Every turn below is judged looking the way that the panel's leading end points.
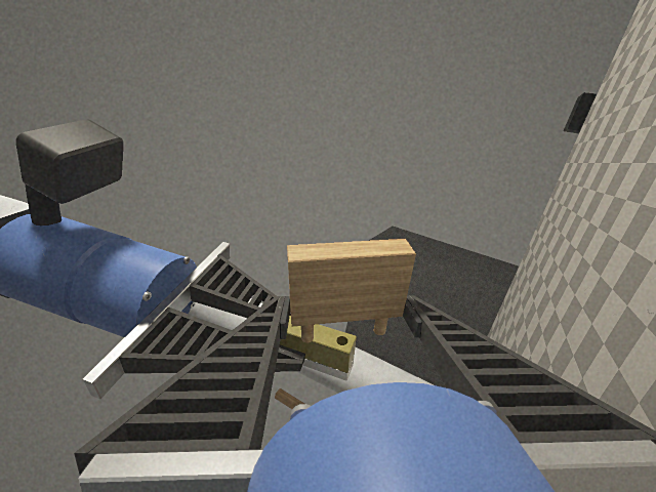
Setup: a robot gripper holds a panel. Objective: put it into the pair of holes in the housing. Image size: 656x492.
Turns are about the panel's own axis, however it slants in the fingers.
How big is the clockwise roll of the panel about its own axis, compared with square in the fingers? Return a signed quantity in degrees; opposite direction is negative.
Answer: -6

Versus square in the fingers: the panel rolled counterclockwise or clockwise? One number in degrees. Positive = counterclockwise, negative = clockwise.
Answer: 6
